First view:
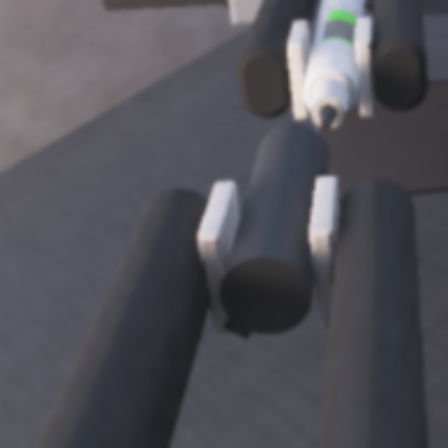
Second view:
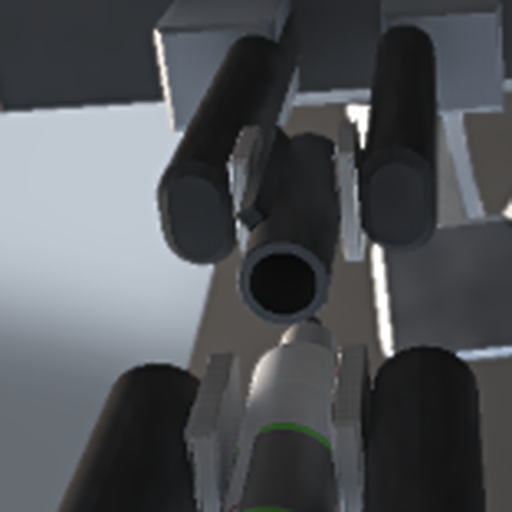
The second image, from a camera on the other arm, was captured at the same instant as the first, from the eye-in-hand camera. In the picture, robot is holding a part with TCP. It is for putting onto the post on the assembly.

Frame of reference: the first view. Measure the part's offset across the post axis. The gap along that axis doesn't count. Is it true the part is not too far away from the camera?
No
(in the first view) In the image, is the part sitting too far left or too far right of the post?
Left
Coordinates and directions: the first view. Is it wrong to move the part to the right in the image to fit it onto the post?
No
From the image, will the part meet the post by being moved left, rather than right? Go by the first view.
No
